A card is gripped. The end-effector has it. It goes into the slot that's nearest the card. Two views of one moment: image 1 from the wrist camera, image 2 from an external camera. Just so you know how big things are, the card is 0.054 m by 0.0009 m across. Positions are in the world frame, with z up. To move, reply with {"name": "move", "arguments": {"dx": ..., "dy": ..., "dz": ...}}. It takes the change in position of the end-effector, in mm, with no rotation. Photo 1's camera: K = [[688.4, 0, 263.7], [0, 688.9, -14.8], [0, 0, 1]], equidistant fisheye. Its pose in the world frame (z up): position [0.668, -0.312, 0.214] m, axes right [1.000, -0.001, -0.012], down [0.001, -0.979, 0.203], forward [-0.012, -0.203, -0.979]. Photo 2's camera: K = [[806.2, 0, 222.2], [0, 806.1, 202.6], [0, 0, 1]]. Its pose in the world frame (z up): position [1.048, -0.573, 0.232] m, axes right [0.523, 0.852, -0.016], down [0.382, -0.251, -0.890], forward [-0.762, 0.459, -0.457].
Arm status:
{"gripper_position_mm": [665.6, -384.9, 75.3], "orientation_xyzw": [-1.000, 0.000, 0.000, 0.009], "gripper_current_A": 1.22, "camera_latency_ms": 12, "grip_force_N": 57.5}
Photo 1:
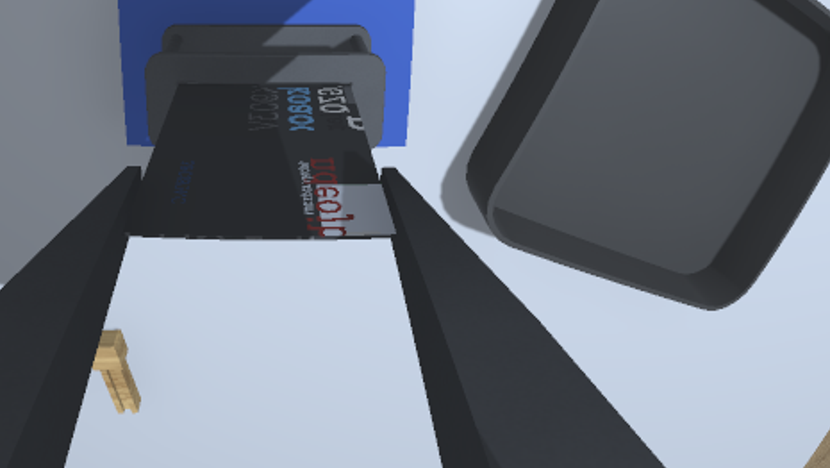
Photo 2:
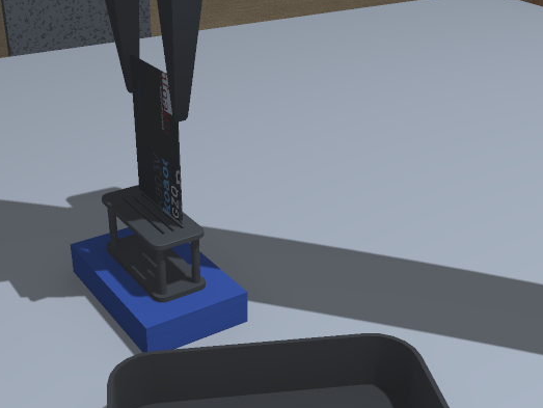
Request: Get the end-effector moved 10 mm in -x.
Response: {"name": "move", "arguments": {"dx": -10.0, "dy": 0.0, "dz": 0.0}}
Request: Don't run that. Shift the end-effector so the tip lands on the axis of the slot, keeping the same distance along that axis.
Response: {"name": "move", "arguments": {"dx": -0.1, "dy": 0.1, "dz": 0.0}}
